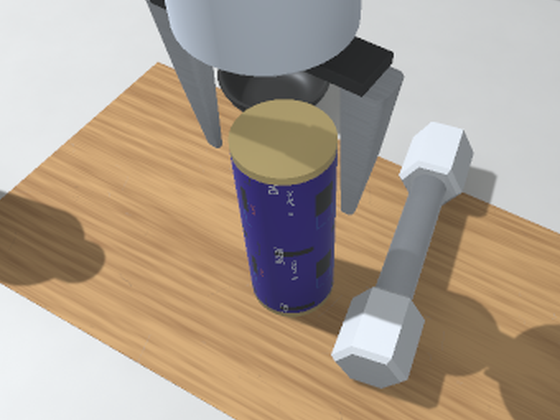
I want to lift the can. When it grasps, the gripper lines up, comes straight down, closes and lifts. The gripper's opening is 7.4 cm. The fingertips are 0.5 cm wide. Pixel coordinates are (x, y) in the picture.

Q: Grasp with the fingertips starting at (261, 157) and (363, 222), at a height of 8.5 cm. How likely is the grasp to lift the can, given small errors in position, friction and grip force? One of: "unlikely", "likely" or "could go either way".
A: could go either way
